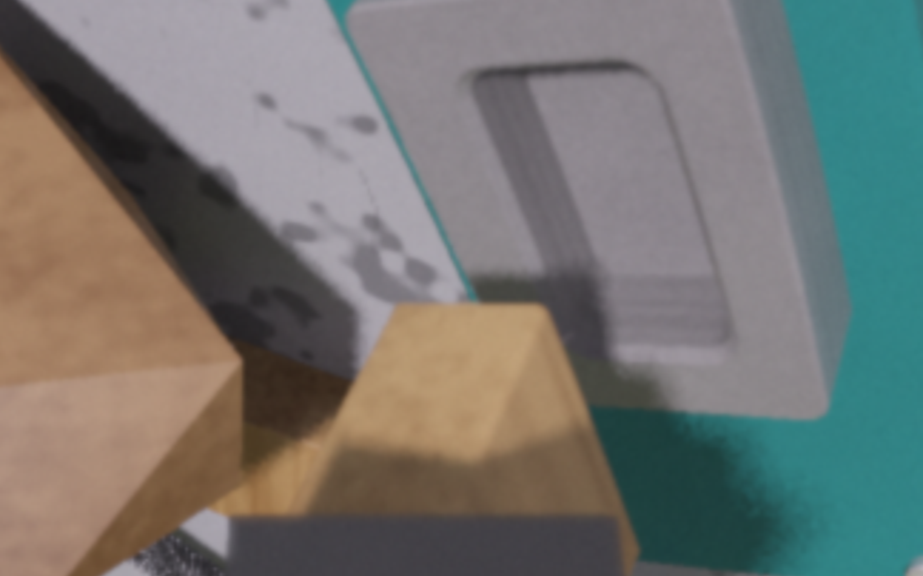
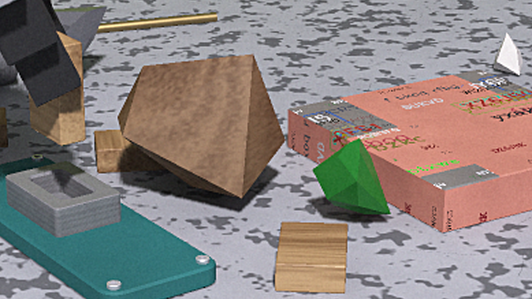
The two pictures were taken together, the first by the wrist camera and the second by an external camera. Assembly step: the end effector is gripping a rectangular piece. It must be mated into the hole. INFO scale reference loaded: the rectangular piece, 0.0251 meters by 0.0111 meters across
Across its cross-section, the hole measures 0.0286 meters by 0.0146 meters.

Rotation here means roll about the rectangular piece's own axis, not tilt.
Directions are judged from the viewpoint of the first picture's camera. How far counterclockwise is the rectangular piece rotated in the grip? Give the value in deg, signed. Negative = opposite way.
26
